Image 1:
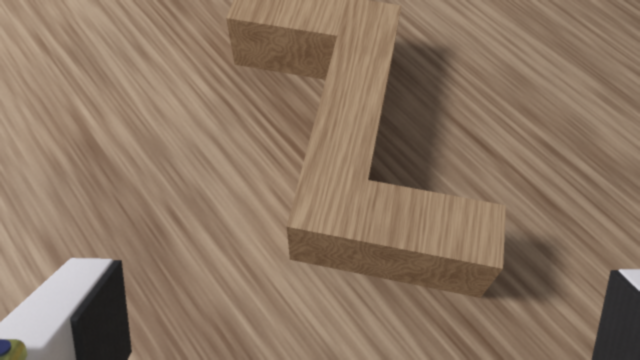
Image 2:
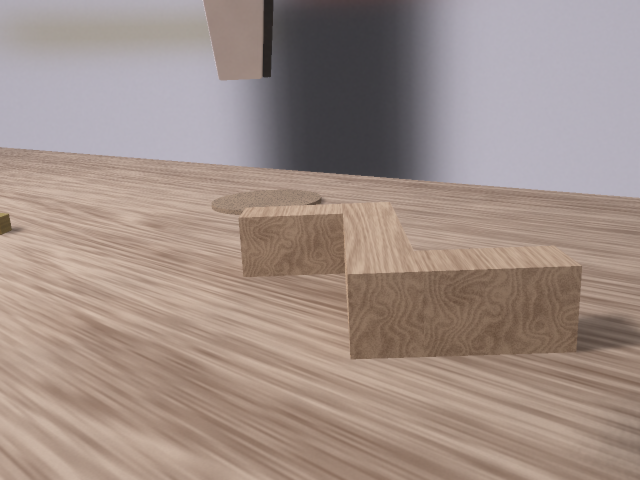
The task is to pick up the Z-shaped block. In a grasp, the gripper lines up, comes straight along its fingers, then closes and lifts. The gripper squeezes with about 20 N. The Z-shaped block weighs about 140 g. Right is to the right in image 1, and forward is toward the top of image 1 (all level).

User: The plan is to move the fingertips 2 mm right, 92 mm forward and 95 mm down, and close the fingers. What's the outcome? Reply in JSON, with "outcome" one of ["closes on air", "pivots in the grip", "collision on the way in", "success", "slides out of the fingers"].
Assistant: {"outcome": "collision on the way in"}
